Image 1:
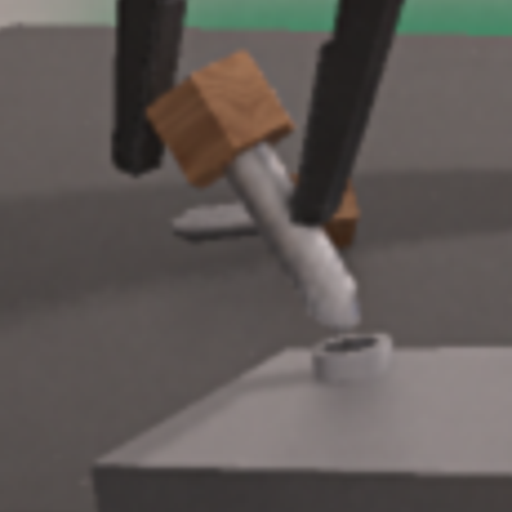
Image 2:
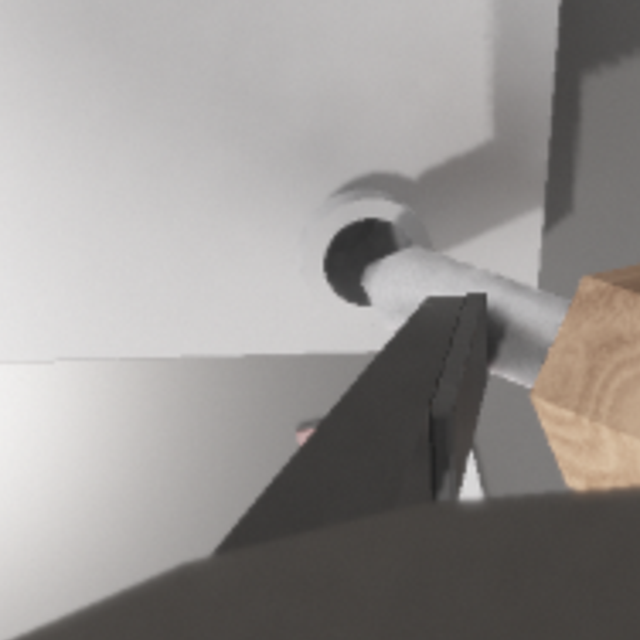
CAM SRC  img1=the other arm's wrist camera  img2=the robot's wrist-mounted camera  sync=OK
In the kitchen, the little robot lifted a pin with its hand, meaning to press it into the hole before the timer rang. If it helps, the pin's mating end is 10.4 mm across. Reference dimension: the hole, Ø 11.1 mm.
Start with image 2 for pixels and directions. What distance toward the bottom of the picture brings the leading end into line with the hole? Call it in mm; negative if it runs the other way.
-0.9

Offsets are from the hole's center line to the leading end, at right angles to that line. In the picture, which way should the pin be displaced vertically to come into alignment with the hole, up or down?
Up

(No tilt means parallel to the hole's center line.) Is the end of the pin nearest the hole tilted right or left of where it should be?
left

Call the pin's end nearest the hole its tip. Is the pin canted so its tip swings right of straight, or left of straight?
Left

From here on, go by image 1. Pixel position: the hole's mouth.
[350, 344]

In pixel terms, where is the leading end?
[350, 328]

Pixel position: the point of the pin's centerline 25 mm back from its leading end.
[282, 218]

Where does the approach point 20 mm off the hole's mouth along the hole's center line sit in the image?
[337, 243]

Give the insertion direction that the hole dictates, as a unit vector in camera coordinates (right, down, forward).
[0.13, 0.99, 0.04]

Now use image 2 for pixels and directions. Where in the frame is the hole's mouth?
[369, 262]

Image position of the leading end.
[375, 277]

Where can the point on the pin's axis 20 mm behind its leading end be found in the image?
[489, 320]

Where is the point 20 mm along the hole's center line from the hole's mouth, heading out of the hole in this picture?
[404, 313]

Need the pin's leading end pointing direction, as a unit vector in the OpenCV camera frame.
[-0.73, -0.24, 0.63]

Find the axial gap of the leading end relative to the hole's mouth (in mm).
3.0

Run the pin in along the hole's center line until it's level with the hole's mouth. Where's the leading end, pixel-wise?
[370, 269]

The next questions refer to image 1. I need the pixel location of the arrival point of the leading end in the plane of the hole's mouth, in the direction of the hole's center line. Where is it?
[352, 343]
